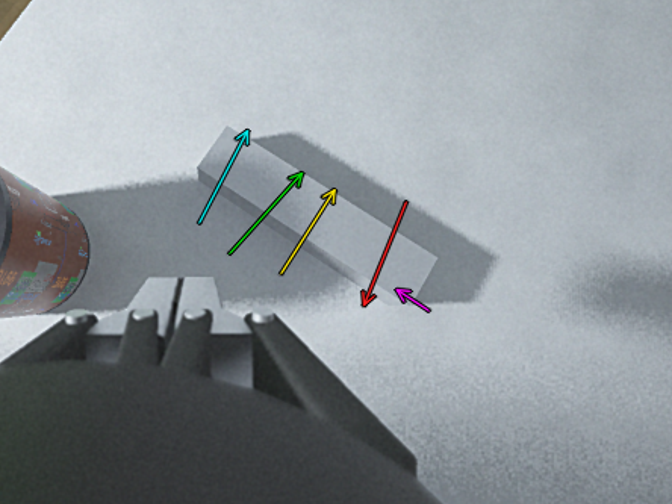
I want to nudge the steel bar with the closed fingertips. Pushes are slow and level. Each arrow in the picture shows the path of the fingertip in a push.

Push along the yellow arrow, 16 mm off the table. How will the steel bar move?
It slides, and turns counterclockwise by about 35° (seen from above).
